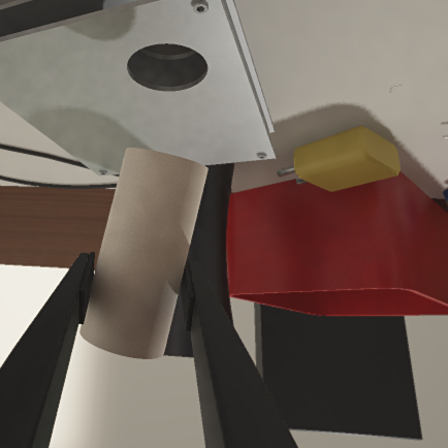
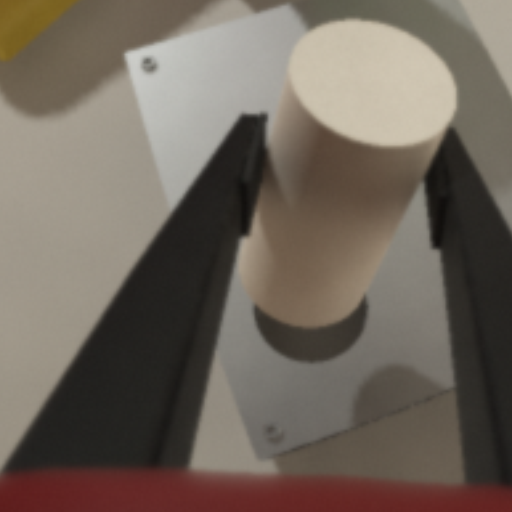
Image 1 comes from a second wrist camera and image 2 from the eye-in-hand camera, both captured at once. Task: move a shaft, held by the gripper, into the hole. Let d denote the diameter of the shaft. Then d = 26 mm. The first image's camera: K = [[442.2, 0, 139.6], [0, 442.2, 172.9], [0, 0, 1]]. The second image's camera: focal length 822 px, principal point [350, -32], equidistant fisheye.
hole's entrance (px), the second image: [310, 307]
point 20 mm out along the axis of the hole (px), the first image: [164, 122]
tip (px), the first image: [166, 159]
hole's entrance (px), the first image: [167, 69]
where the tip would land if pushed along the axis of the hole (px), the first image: [170, 71]
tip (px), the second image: [303, 270]
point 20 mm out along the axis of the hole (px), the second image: [310, 288]
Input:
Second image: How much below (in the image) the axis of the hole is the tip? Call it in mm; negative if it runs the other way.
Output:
-0.8
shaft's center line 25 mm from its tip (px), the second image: [330, 199]
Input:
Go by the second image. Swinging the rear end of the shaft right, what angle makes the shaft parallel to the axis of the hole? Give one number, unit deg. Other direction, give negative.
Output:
-11.1
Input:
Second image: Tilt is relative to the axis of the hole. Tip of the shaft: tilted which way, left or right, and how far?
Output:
11.1° to the left
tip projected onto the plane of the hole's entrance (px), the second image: [305, 304]
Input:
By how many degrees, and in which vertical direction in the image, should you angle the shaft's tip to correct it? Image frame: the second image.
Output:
16.2° up
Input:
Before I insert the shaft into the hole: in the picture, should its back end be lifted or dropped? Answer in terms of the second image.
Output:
Dropped
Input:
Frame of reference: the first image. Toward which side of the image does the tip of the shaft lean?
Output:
Right
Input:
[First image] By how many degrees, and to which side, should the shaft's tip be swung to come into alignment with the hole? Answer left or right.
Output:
11.1 degrees, left
